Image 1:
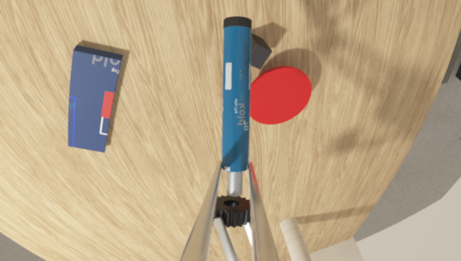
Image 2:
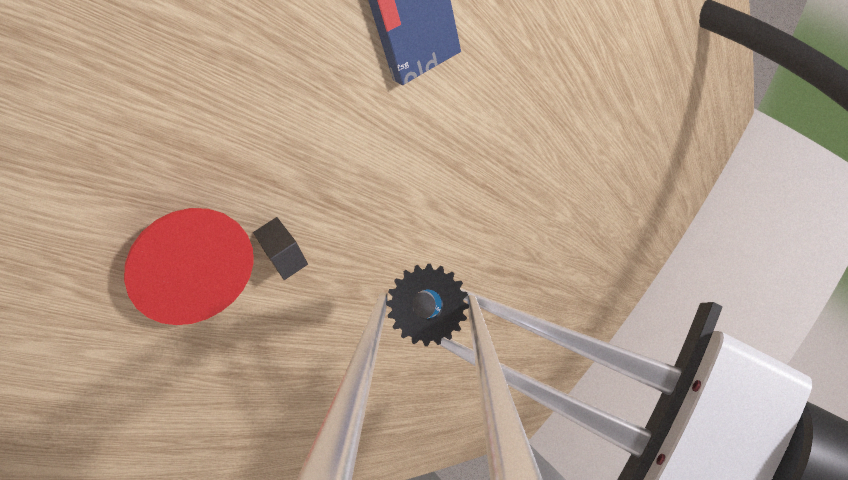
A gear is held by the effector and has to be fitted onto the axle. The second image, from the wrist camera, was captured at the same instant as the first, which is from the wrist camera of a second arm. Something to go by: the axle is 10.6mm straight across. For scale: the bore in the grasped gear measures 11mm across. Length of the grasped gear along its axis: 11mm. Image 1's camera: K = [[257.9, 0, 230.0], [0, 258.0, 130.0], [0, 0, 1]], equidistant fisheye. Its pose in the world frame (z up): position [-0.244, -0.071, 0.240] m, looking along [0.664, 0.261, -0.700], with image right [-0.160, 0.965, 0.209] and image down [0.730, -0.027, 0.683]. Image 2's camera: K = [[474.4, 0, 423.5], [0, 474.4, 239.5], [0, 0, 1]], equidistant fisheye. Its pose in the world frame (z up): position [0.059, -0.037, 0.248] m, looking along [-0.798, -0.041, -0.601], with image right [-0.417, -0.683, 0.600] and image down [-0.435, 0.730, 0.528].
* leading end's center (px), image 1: (231, 203)
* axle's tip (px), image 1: (234, 193)
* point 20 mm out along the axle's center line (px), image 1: (233, 219)
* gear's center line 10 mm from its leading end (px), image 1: (230, 215)
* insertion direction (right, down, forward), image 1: [0.02, -0.99, -0.16]
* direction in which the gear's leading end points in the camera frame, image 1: [0.05, -0.99, -0.15]
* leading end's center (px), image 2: (427, 303)
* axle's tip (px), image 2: (422, 305)
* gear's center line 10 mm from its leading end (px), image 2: (427, 304)
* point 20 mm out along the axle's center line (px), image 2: (421, 309)
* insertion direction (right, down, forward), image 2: [0.01, 0.07, 1.00]
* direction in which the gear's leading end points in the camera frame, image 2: [-0.01, 0.09, 1.00]
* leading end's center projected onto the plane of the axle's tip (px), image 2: (427, 302)
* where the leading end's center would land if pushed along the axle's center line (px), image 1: (231, 194)
